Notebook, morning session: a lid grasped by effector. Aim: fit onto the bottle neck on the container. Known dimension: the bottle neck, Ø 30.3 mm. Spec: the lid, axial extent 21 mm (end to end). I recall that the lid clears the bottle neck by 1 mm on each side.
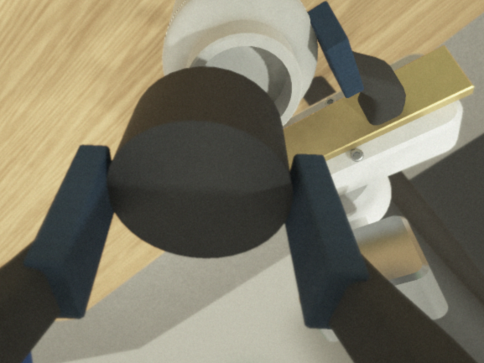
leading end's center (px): [206, 138]
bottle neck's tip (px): [242, 94]
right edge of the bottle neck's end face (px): [300, 91]
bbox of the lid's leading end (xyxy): [131, 66, 282, 193]
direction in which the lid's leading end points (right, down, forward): [0.08, -0.66, 0.75]
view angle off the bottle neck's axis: 28 degrees
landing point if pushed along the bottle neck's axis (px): [207, 107]
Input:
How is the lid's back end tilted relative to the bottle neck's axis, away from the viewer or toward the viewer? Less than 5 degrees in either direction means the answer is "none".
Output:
none
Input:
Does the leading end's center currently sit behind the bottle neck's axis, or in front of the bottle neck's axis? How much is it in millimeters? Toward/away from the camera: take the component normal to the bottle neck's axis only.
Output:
3.2 mm behind
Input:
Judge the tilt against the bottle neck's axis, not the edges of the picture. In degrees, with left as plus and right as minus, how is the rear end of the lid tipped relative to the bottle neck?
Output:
+3°
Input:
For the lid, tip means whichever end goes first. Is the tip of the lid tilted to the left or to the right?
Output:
The tip is tilted to the right.
